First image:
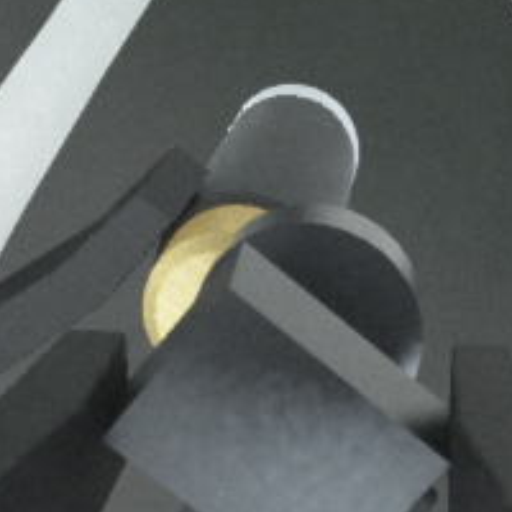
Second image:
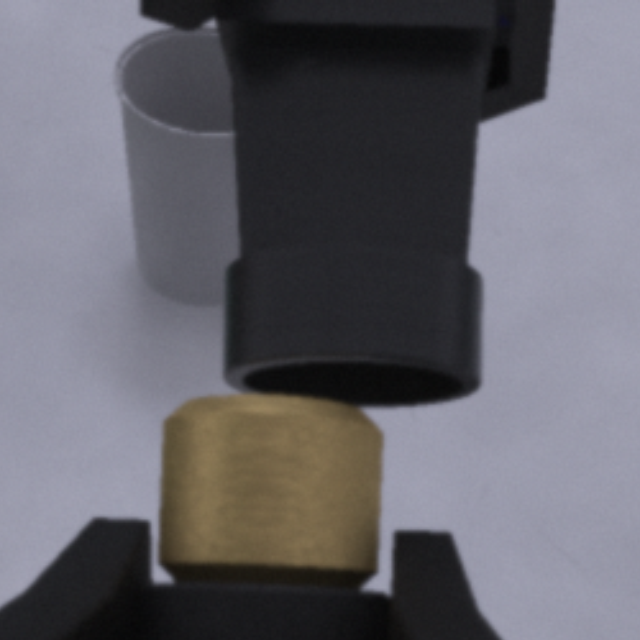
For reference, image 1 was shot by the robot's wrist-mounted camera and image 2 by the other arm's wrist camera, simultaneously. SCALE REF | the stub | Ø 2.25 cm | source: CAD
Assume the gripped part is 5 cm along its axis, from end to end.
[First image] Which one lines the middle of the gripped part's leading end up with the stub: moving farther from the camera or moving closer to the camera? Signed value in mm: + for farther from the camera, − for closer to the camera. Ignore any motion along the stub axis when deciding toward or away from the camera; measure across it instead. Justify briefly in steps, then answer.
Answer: The first image: leading end at [313, 311], stub at [225, 318]
The second image: leading end at [352, 384], stub at [275, 409]
Let g be the gap along the axis, d the offset away from the first image's camera, and s the offset to the right in the first image
s ≈ 10.6 mm
In the first image it looks -5.2 mm out along the axis: 0.34 g + 0.94 d - 0.07 s = -5.2
In the second image it looks 3.1 mm out along the axis: 0.99 g + 0.14 d - 0.04 s = 3.1
Solving: g = 4.5 mm, d = -6.4 mm
So: 6.4
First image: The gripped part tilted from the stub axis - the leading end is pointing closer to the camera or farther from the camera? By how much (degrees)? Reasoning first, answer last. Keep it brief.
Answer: If it were straight, the gripped part would be seen about 19° from end-on
It's seen about 16° from end-on
Its tail end leans 19 - 16 = 3° closer to the camera, so its leading end points farther from the camera
So: Farther, 3°
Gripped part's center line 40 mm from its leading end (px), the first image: [286, 417]
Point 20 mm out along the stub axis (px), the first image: [203, 371]
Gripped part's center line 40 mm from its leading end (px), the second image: [358, 26]
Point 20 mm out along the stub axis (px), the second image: [282, 215]
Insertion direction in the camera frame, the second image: [-0.04, 1.00, -0.01]
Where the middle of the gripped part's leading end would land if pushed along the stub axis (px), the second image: [351, 426]
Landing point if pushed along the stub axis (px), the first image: [316, 300]
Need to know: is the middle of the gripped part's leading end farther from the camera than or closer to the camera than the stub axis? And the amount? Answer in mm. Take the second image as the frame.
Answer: Farther, 9.4 mm
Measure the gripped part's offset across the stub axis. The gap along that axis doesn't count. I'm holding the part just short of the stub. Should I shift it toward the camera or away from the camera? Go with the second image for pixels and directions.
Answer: I should shift it toward the camera.
